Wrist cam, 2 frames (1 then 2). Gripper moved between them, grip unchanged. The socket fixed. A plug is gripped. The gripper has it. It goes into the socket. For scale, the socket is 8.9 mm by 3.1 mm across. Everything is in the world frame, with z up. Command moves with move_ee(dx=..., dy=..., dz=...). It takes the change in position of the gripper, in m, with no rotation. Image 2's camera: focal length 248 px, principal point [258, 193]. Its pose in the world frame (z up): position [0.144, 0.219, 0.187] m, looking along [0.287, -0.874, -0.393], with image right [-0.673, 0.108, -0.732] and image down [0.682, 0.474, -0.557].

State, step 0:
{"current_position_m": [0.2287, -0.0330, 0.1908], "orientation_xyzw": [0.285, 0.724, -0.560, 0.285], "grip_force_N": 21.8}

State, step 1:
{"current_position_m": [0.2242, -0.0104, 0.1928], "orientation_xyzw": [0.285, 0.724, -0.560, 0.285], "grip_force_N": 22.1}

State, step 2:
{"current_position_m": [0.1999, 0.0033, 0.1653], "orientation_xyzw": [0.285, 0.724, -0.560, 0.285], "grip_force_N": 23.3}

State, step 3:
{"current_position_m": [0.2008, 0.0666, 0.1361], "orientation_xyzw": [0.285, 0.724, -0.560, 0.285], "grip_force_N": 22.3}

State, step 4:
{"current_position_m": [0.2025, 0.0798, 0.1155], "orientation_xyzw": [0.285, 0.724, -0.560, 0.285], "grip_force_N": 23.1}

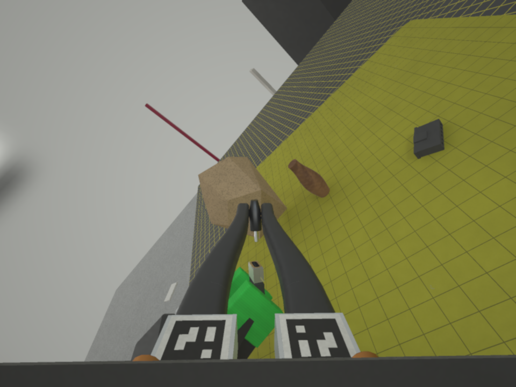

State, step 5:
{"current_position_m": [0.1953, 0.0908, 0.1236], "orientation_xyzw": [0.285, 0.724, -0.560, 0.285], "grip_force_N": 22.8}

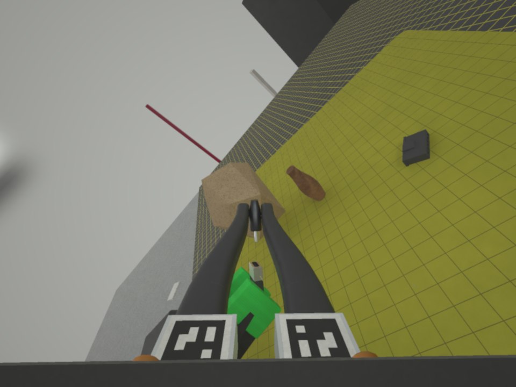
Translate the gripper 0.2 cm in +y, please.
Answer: move_ee(dx=0.0000, dy=0.0020, dz=0.0000)
